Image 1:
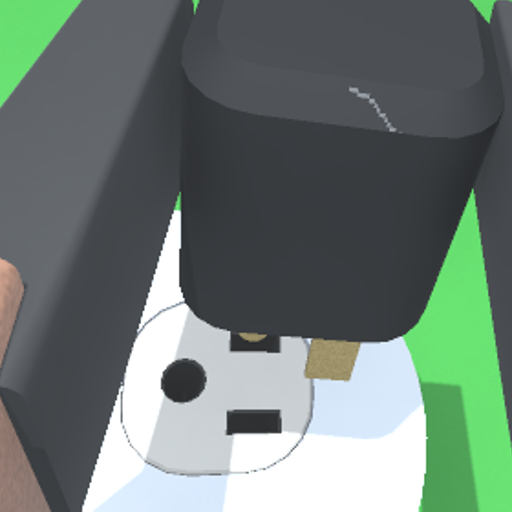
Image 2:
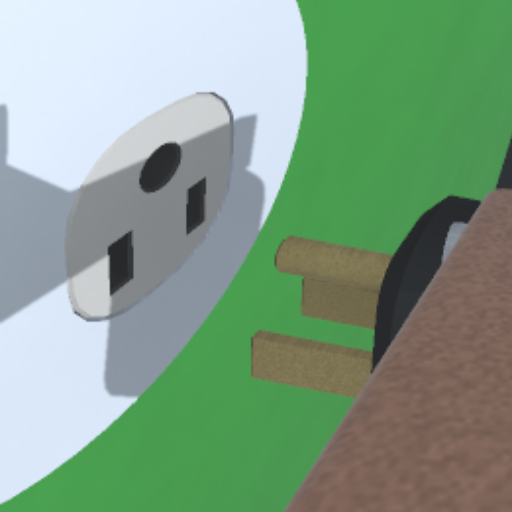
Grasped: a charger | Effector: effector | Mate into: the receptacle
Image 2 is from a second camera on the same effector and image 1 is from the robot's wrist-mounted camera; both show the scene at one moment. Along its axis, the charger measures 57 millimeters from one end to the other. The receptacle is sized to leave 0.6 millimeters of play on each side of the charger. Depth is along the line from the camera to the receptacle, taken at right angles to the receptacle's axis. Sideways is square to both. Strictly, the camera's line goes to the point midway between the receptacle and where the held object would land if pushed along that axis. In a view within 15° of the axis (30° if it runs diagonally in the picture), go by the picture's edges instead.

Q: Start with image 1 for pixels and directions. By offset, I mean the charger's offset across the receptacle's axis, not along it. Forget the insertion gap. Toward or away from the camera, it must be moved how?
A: Toward the camera
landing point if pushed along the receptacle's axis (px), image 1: (269, 379)
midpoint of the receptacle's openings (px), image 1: (222, 380)
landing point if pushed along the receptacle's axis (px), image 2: (161, 245)
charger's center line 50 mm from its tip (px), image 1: (345, 69)
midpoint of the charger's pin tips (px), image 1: (294, 331)

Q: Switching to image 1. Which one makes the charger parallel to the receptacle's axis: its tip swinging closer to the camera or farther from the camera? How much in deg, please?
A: farther, 2°
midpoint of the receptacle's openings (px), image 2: (161, 203)
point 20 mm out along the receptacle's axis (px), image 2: (301, 254)
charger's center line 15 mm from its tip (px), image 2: (389, 311)

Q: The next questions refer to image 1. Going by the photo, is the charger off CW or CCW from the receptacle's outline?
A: It's off 8° CW.
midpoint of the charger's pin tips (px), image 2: (280, 290)

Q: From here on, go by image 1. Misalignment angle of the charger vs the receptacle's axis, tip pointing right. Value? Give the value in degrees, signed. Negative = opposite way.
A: +8
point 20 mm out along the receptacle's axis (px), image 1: (245, 323)

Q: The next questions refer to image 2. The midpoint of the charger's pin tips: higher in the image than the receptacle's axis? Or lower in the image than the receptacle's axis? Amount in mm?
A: lower, 4.9 mm

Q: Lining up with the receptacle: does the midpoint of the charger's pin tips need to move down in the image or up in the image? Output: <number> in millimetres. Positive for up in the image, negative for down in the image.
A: +4.9
